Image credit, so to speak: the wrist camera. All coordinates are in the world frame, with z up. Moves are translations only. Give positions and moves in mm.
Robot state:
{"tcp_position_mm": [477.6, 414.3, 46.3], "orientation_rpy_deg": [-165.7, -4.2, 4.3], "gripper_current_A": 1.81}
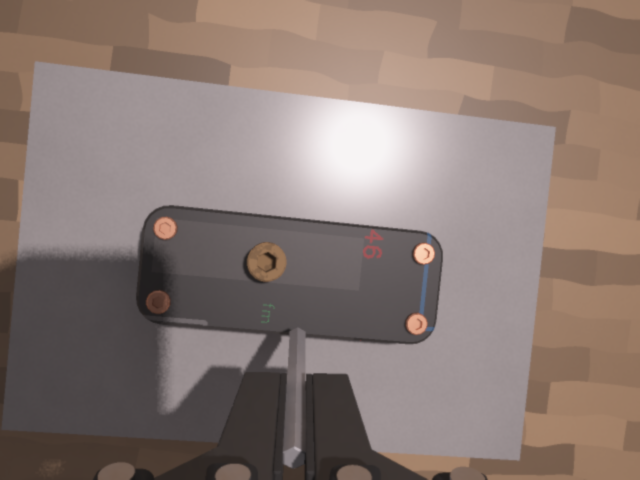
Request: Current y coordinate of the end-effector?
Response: 414.3

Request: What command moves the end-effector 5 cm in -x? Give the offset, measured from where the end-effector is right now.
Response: [-50.0, 0.0, 0.0]
